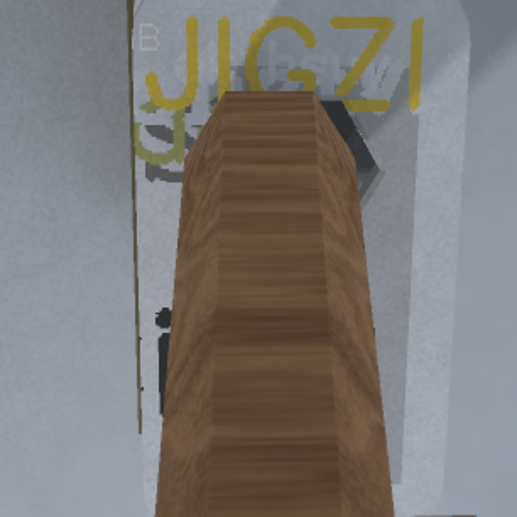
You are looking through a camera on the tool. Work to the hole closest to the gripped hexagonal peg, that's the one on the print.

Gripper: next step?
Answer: Swing the gripped hexagonal peg's back end 9 degrees to the right and 13 degrees toward the viewer, pivoting on its tip. Shift the gripped hexagonal peg 2.8 mm to the right and 5.3 mm away from the viewer. Then guide it straight in.

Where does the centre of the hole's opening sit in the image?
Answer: [299, 171]

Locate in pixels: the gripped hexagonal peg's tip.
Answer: [269, 155]

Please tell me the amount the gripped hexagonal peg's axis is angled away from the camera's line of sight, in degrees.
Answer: 29 degrees

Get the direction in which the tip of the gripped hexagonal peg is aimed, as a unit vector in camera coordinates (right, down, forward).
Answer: [-0.06, -0.59, 0.80]

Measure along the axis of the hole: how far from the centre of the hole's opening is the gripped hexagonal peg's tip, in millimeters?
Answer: 7.2 mm

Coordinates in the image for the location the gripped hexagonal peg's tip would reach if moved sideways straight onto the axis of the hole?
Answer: [305, 187]

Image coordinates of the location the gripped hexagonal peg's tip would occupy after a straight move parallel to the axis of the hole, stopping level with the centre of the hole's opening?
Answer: [265, 141]
